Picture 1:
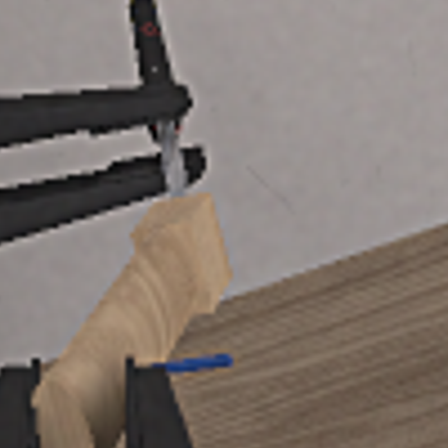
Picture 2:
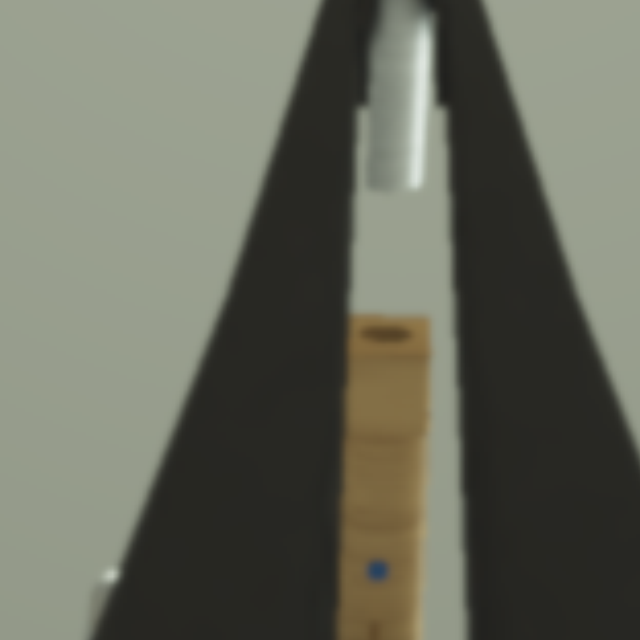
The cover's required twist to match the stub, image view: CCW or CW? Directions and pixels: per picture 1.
CW
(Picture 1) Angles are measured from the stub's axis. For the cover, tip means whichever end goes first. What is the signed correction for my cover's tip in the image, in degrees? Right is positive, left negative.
-17°
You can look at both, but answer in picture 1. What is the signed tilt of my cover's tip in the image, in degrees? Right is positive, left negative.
17°
